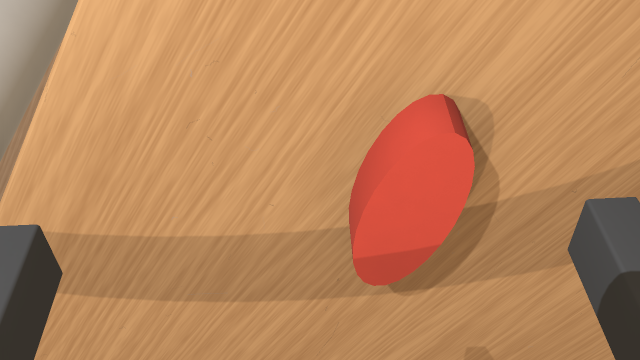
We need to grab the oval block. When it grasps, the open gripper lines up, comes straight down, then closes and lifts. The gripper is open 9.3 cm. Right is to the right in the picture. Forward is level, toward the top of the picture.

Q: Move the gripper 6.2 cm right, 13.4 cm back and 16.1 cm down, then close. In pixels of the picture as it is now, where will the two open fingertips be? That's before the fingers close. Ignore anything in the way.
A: [335, 177] and [515, 169]

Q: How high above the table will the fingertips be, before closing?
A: 1.9 cm

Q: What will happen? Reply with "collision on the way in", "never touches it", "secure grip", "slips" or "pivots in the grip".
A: secure grip
